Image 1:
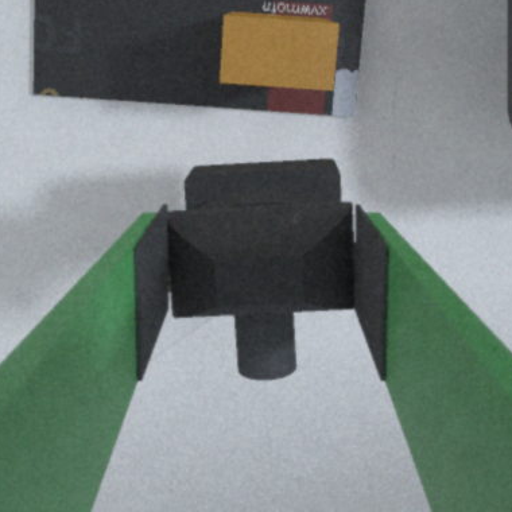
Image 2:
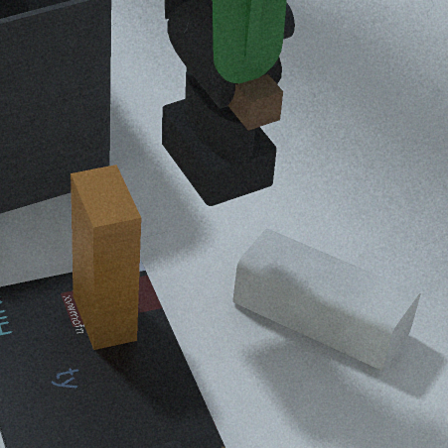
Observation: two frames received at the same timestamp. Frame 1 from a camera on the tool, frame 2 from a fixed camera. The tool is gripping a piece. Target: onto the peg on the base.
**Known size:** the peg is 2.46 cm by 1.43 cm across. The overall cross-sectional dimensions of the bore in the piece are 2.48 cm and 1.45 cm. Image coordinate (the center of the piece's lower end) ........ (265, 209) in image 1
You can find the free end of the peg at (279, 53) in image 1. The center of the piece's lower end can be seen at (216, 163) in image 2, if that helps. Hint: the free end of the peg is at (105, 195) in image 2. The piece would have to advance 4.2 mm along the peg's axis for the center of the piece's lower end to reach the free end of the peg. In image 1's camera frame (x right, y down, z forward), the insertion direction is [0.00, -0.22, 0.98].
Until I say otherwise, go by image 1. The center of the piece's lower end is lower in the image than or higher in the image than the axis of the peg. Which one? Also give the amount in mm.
34 mm lower
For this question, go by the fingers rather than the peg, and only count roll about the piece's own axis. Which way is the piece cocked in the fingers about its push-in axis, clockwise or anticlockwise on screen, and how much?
anticlockwise, 3°
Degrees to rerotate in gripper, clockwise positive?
+3°
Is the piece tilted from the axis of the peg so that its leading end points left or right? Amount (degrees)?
1° right
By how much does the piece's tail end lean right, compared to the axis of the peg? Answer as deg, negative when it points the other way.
-1
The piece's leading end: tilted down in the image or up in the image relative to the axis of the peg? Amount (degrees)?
2° down
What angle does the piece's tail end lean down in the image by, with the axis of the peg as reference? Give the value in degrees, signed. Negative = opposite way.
-2
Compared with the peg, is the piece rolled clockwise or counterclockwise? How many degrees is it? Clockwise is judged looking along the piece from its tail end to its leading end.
8° counterclockwise
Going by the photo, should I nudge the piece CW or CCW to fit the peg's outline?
Nudge it 8° CW.
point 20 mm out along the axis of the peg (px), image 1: (280, 60)
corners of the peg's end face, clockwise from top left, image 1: (223, 15), (339, 23), (333, 90), (219, 82)
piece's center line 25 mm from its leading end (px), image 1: (263, 237)
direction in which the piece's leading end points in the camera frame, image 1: [0.02, -0.18, 0.98]
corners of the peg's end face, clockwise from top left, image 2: (70, 173), (116, 164), (141, 217), (93, 227)
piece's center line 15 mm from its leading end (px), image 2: (218, 123)
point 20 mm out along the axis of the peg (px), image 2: (105, 141)
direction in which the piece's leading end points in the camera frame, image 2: [0.07, 0.63, 0.77]
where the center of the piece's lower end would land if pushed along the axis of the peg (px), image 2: (215, 174)
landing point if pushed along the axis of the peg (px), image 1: (265, 205)
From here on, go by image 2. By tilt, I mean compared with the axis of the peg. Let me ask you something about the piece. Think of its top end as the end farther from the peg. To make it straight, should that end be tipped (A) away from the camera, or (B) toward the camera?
A
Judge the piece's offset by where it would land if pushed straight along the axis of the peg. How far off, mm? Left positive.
-32 mm
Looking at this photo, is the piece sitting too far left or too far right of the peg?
It's sitting too far right.
